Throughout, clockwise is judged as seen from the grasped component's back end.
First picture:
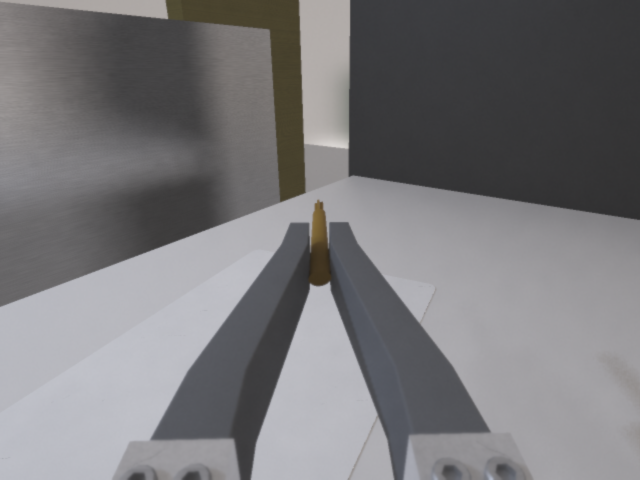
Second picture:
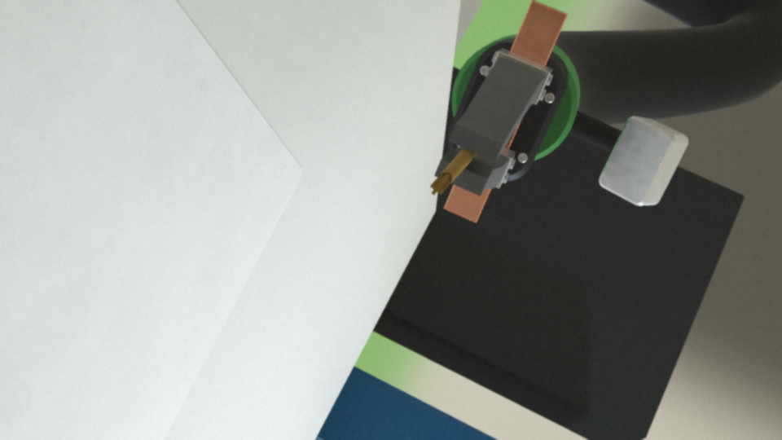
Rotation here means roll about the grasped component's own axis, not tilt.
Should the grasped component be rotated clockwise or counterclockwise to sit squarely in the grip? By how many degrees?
clockwise, 13°

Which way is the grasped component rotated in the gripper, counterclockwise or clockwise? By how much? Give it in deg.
counterclockwise, 13°
